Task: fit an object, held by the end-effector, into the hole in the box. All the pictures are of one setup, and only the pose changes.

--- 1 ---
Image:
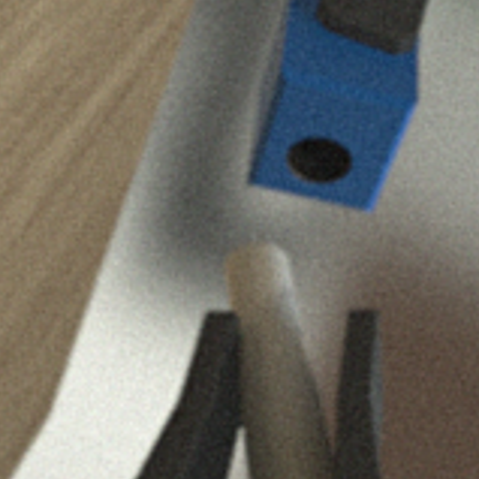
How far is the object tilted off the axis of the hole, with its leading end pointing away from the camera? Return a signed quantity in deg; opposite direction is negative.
-1.1
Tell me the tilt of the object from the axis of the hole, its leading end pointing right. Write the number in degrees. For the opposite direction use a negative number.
-13.6
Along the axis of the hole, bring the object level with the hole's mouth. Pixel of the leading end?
(270, 151)
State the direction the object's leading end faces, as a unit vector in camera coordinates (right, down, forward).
[-0.23, -0.74, 0.63]

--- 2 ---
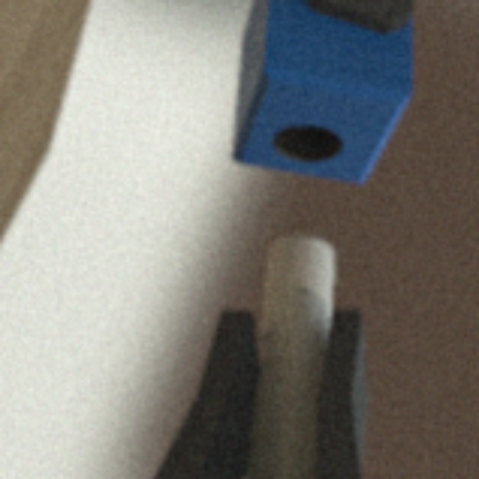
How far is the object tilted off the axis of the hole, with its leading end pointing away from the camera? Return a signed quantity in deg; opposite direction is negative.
0.0
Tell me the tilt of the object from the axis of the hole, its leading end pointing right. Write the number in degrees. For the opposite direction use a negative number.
0.0
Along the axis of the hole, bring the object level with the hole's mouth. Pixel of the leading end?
(307, 144)
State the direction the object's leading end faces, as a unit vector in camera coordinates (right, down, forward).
[0.00, -0.87, 0.49]

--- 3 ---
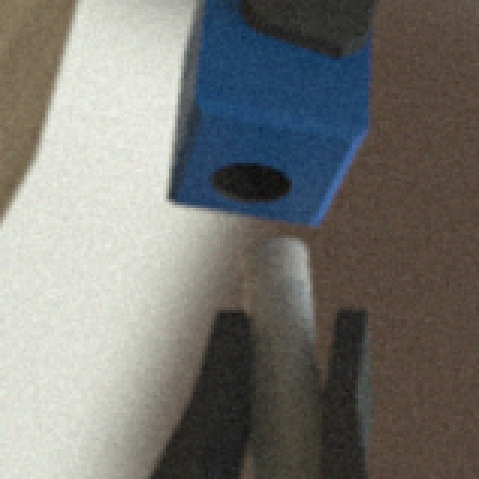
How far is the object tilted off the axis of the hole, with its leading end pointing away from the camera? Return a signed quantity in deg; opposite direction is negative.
1.4
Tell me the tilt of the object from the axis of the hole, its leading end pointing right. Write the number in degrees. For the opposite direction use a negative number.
-7.9
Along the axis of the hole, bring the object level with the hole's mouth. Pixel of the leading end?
(274, 247)
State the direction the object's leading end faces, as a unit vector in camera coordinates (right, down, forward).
[-0.14, -0.86, 0.49]

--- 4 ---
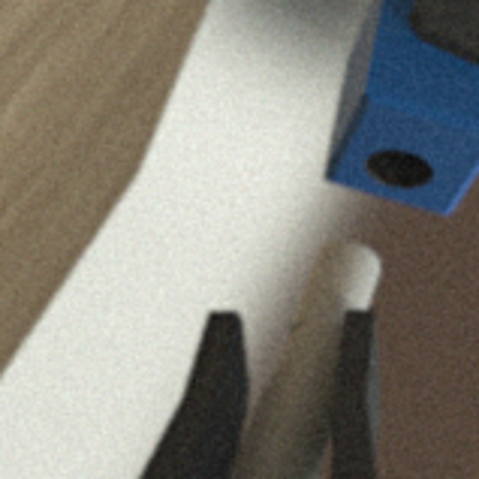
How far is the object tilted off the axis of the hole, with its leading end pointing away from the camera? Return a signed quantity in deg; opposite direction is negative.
2.0
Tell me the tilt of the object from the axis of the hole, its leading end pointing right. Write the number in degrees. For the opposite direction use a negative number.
7.5
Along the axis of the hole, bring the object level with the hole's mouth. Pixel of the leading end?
(368, 159)
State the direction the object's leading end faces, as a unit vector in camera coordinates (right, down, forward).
[0.24, -0.79, 0.56]

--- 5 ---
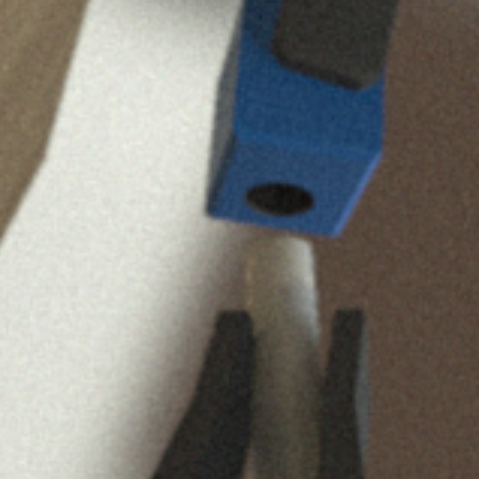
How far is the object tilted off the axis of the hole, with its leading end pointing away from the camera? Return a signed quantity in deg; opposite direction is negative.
-1.9
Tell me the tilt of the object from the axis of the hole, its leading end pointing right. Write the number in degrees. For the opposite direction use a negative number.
-7.1
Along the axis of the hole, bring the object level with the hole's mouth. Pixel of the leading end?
(282, 187)
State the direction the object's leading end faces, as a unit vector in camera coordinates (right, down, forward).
[-0.12, -0.89, 0.44]

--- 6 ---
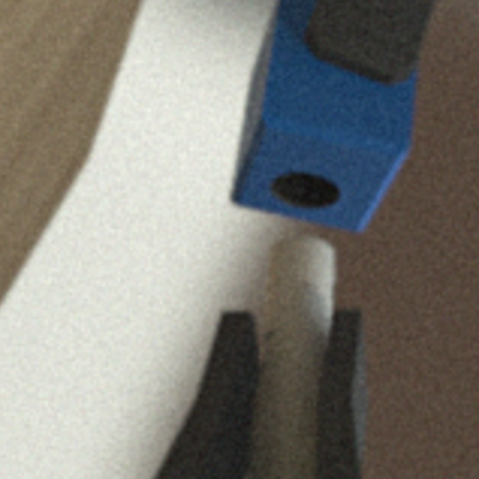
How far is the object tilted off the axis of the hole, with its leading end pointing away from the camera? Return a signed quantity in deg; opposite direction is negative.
-0.5
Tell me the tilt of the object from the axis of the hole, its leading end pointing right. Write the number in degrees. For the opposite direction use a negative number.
-3.8
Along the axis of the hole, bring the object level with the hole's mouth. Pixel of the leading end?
(310, 185)
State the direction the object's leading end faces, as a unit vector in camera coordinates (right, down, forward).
[0.00, -0.87, 0.49]

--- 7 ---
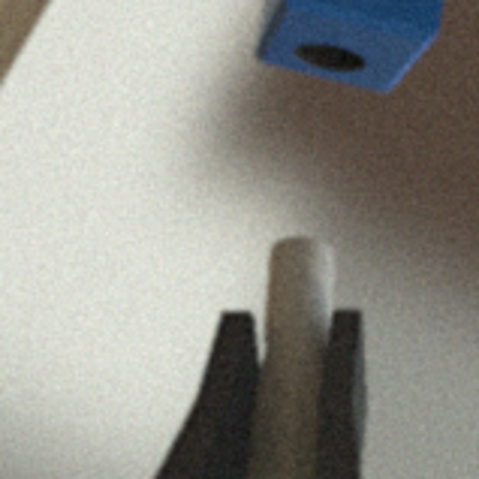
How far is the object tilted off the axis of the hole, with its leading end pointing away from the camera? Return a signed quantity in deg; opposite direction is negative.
15.8
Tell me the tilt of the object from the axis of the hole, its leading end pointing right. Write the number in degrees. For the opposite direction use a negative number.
-6.4
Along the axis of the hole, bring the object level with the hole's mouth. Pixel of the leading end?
(334, 73)
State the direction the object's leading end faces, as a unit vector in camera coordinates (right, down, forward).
[0.00, -0.87, 0.49]

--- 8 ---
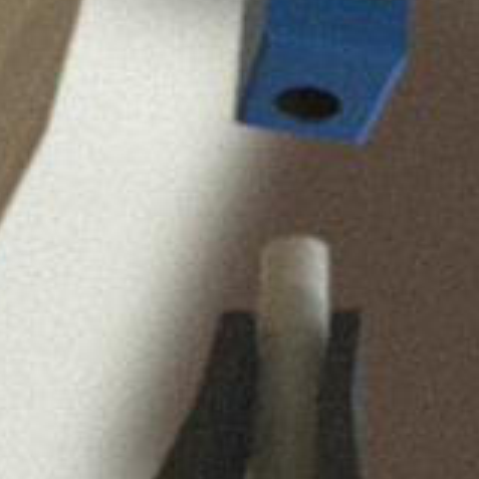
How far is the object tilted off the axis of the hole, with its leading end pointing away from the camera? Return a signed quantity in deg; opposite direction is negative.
-2.6
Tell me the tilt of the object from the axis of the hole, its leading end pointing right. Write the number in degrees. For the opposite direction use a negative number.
-1.7
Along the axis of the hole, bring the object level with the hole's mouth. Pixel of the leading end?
(303, 89)
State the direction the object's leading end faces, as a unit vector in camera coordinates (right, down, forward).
[-0.03, -0.90, 0.43]
